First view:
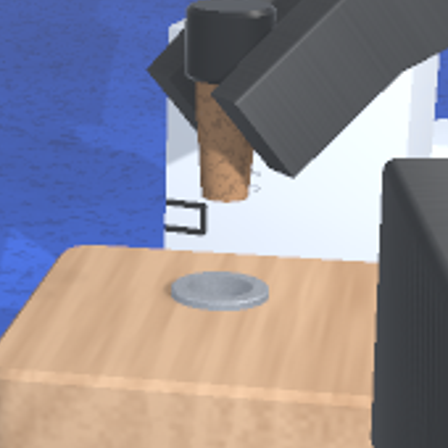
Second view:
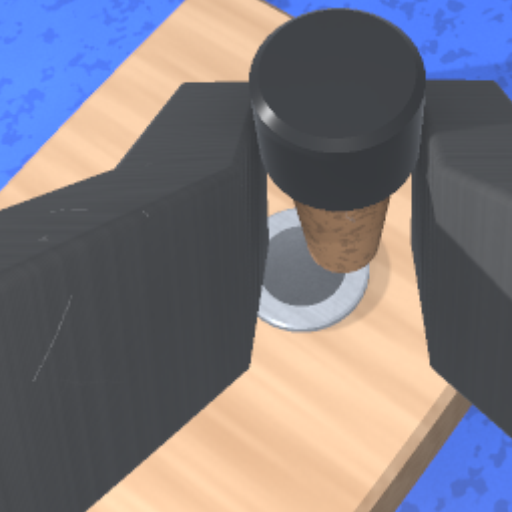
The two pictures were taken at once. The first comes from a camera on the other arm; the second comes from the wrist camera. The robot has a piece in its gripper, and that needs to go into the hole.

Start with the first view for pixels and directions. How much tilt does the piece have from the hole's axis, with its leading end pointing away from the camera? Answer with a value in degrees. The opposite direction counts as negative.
0
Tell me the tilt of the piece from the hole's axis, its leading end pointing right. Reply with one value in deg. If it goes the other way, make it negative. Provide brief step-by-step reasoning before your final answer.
Leading end at (224, 195)
30 mm back along its center line: (229, 46)
If it were straight, that would be at (229, 46)
The difference has a component of 0.0 px left
At about 5.16 px/mm, that's 0.0 / 5.16 = 0.0 mm
Its upper end leans asin(0.0 / 30) = 0° that way
=> 0
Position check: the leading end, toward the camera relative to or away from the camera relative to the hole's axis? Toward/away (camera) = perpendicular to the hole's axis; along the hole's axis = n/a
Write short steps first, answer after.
The first view: leading end at (224, 195), hole at (220, 286)
The second view: leading end at (343, 240), hole at (302, 265)
Let g be the gap along the axis, d the offset away from the first view's camera, and s the offset to the right in the first view
s ≈ 0.4 mm
In the first view it looks 18.2 mm out along the axis: 0.95 g + 0.32 d = 18.2
In the second view it looks 5.7 mm across the axis (right is positive): 0.8 d - 0.6 s = 5.7
Solving: g = 16.7 mm, d = 7.4 mm
=> away
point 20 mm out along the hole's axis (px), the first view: (223, 189)
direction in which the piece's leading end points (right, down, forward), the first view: [0.00, 0.92, 0.38]
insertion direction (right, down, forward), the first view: [0.00, 0.92, 0.38]
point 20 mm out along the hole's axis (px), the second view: (294, 202)
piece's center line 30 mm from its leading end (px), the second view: (338, 115)
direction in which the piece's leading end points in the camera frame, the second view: [0.06, 0.45, 0.89]
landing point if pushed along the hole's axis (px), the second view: (345, 289)
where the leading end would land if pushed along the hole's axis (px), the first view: (222, 274)
